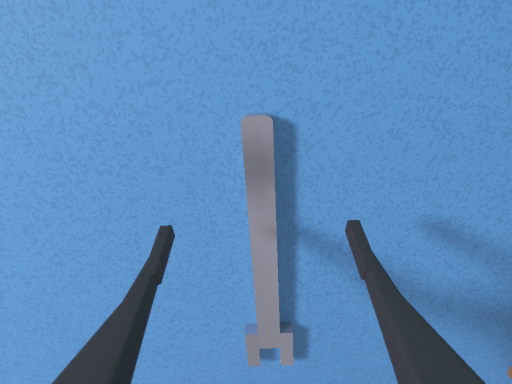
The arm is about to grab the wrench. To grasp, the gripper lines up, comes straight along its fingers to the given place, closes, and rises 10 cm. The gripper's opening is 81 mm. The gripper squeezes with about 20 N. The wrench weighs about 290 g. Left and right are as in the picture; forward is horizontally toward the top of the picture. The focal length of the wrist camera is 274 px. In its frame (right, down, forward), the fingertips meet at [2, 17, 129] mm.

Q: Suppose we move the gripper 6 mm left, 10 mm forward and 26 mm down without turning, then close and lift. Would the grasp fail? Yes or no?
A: Yes

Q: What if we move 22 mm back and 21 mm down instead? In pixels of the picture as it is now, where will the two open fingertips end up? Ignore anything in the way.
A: [188, 242] and [329, 238]

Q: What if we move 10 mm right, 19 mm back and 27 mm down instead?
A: [207, 233] and [344, 229]

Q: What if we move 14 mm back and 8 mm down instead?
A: [181, 244] and [337, 240]

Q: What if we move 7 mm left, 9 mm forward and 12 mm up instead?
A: [147, 226] and [340, 221]

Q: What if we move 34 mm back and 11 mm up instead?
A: [176, 301] and [342, 297]
